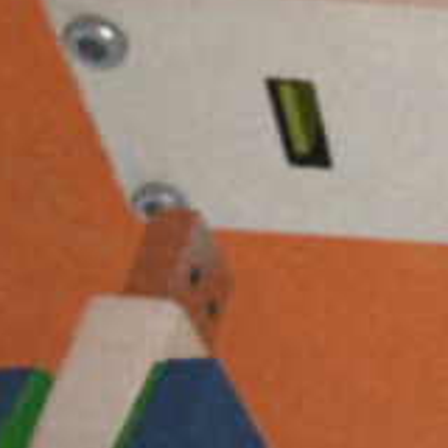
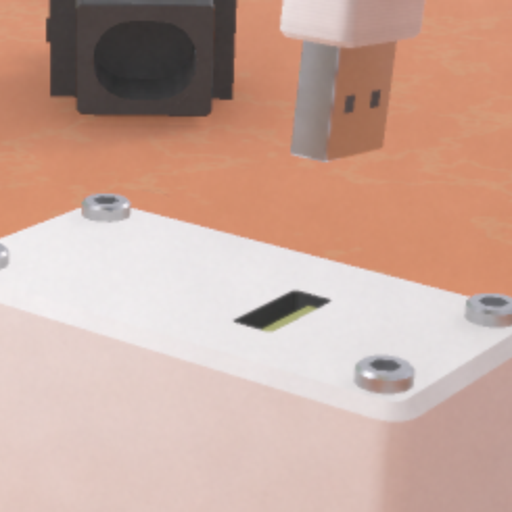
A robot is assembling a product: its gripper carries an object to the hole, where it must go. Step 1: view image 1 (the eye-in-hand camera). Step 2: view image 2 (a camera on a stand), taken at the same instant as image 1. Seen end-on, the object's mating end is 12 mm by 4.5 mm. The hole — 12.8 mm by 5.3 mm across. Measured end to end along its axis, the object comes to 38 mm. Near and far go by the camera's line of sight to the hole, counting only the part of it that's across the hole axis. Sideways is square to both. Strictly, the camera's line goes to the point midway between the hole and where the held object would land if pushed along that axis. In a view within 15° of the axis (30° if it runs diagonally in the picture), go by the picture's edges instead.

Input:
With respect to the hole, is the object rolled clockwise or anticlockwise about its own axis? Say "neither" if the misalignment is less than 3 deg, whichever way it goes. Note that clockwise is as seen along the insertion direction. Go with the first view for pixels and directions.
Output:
neither

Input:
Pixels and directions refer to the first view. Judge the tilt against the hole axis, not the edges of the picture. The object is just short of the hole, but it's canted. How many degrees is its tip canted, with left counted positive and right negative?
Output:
+3°

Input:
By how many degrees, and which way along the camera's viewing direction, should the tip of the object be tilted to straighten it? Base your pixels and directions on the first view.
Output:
5° away from the camera

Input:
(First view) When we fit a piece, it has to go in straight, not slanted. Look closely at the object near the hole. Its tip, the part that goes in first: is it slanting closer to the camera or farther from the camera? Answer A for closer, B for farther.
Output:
A

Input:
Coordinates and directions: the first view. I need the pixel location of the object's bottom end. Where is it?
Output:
(196, 245)

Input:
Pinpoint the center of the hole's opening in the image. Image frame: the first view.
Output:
(300, 124)

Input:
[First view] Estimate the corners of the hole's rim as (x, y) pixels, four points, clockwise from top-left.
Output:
(263, 76), (313, 79), (334, 169), (288, 166)

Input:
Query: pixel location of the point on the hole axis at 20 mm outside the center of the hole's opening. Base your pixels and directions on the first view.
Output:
(249, 254)

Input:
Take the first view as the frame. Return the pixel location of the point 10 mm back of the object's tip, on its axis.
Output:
(167, 327)

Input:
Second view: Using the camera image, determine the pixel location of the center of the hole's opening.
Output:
(283, 310)

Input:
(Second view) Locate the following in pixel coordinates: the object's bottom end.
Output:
(337, 152)

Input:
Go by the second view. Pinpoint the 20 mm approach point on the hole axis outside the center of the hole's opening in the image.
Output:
(293, 134)

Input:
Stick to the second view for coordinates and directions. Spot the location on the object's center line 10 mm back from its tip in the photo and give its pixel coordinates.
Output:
(348, 55)

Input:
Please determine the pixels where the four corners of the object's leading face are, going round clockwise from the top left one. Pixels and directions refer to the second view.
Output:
(288, 154), (347, 141), (383, 149), (326, 163)

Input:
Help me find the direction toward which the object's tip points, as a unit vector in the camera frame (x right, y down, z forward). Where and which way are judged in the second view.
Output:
[-0.09, 0.92, 0.37]

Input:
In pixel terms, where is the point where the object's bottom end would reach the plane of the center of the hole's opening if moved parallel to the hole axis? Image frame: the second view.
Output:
(325, 322)

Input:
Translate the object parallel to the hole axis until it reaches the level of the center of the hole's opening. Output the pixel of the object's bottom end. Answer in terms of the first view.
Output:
(250, 122)

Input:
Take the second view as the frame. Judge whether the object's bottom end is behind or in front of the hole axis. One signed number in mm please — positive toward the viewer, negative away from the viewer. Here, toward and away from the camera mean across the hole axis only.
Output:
2.8
